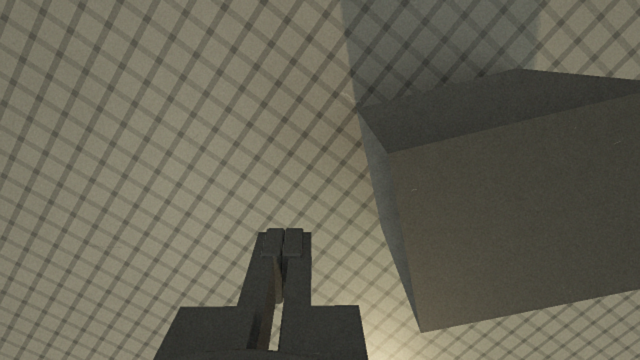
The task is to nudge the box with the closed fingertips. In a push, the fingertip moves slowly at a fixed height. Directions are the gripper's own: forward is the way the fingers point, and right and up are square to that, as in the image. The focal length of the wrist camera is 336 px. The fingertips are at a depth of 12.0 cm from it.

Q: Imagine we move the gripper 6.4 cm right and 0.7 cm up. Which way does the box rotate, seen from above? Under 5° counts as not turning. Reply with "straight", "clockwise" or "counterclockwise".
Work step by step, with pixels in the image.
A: The push goes from (286, 251) to (468, 233).
In the image, it goes mostly right.
The center of mass is at (475, 181). Projected to the push's height, it's at (499, 201).
The push's line passes below the center of mass.
Pushing right, below the center of mass, turns it counterclockwise.
Answer: counterclockwise

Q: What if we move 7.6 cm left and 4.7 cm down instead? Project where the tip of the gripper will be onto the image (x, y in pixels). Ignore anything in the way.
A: (101, 350)

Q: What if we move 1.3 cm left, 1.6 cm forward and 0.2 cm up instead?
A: (256, 224)

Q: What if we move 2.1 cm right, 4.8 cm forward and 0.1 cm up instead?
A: (336, 194)

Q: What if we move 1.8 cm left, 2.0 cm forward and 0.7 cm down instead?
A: (246, 238)
